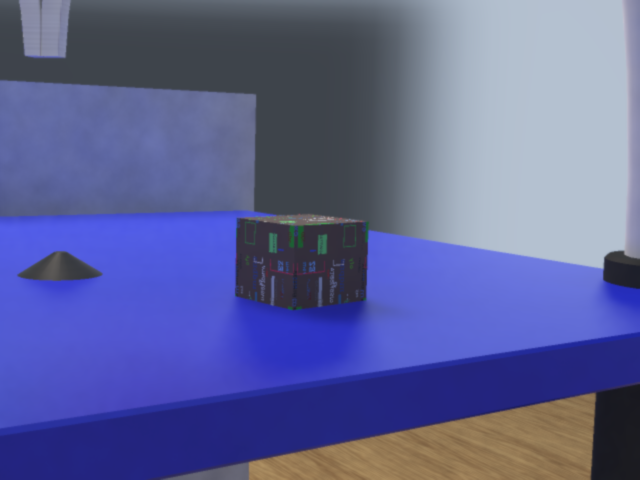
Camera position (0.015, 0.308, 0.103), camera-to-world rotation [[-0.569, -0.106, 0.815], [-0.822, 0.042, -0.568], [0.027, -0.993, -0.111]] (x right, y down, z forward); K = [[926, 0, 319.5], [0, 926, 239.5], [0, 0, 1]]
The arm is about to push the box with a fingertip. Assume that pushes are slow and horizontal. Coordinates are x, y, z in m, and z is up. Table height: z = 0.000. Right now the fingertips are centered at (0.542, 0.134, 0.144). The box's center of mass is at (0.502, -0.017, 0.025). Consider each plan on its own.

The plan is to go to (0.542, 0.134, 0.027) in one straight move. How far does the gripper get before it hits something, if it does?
All the way

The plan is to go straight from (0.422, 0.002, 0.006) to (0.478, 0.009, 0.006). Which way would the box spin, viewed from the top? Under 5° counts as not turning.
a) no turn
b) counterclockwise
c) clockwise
c

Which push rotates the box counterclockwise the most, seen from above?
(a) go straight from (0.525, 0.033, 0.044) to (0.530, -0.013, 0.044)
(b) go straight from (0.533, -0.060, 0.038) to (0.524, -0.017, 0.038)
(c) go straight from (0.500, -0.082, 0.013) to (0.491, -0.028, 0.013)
(b)

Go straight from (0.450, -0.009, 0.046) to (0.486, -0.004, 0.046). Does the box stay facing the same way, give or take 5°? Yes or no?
No
